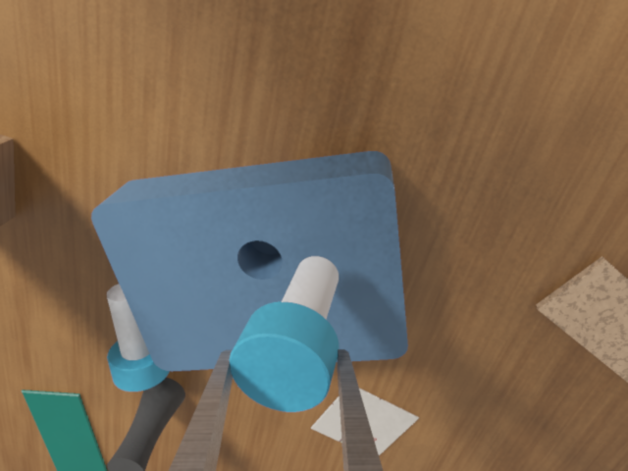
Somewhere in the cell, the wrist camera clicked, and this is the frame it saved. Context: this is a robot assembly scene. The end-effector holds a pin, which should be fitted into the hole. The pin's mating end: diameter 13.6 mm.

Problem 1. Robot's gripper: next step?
Tilt the pin's rear end 7° right and 2° towards the camera, pivoting on its leading end. Move the pin 20.1 mm left and 9.1 mm away from the camera. Then push it straight in.
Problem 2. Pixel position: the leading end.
(317, 274)
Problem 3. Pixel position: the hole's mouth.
(259, 260)
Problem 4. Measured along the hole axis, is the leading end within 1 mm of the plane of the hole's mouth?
no
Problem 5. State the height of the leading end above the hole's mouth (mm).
12.5 mm
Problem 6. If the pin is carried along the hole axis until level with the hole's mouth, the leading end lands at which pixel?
(321, 254)
